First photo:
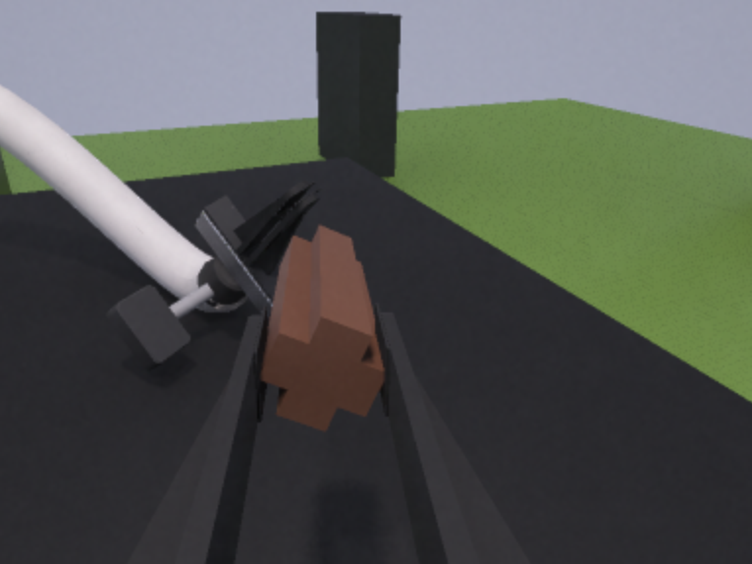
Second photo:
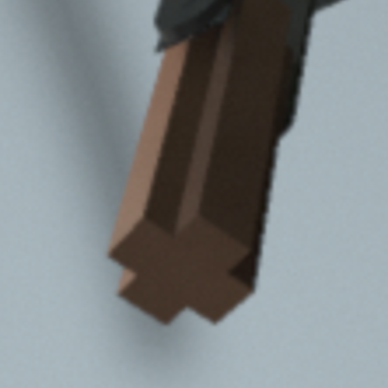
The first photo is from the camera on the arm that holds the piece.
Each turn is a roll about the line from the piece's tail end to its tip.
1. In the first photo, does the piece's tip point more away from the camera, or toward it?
away

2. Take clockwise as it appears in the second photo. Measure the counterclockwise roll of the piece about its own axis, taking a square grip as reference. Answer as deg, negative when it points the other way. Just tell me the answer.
24.2

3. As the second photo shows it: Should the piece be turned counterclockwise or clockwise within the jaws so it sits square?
clockwise

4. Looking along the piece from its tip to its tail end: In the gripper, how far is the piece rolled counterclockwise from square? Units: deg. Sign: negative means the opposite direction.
24.2
